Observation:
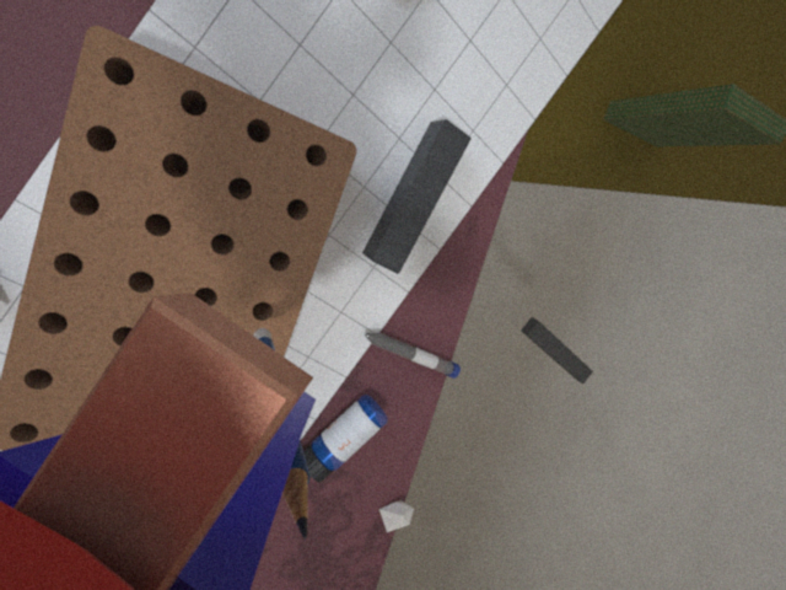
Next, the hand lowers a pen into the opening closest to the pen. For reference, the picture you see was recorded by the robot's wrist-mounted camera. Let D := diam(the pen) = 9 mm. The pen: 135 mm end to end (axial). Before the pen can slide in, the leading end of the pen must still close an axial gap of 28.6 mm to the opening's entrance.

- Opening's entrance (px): [262, 311]
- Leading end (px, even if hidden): [262, 335]
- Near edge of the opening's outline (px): [261, 302]
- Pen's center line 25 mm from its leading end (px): [265, 353]
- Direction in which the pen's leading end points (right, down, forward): [-0.37, -0.22, 0.90]
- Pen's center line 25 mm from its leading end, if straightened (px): [265, 356]
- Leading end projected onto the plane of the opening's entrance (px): [259, 316]

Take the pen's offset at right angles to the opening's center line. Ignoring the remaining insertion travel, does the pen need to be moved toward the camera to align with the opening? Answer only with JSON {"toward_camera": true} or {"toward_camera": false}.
{"toward_camera": true}

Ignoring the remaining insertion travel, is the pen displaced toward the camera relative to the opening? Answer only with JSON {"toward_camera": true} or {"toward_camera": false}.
{"toward_camera": false}

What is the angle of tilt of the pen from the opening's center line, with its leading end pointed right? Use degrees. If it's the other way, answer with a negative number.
-1

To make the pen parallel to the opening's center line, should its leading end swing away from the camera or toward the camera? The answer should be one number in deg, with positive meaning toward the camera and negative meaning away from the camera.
3

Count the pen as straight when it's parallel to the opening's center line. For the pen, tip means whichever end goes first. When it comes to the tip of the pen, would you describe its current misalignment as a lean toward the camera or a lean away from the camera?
Away
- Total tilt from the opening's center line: 3°
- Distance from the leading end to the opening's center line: 3.7 mm
